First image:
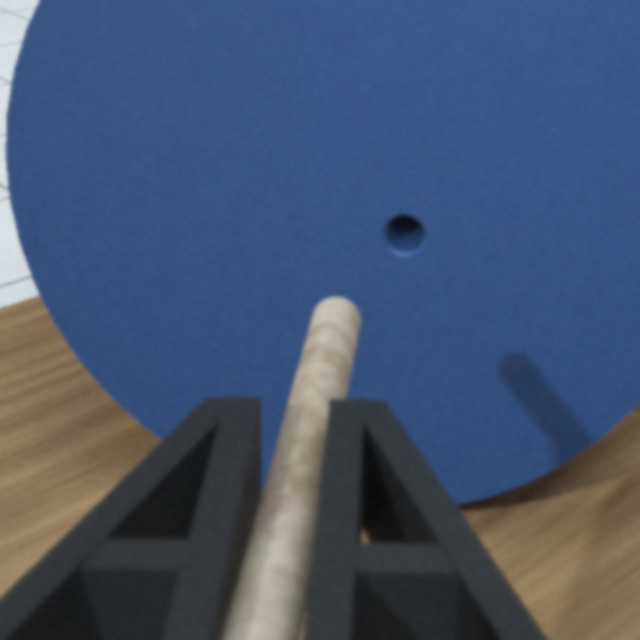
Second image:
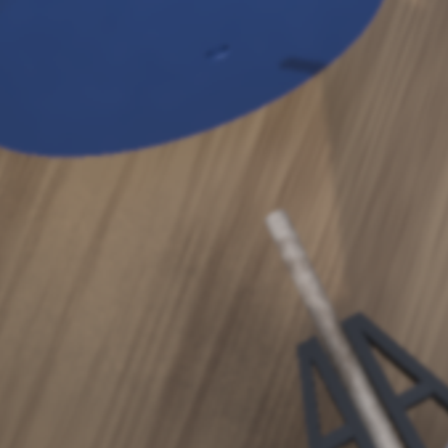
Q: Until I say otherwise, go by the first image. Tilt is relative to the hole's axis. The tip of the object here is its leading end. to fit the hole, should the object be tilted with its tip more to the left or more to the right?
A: right
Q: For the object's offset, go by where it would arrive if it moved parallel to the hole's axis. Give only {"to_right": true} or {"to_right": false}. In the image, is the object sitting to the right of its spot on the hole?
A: {"to_right": false}
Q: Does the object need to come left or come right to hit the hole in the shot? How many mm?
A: Right, 3.8 mm
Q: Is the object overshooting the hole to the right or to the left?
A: left
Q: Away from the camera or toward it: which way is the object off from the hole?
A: toward
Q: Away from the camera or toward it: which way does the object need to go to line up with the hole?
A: away
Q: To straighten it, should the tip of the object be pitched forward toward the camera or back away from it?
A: The tip should be pitched forward toward the camera.
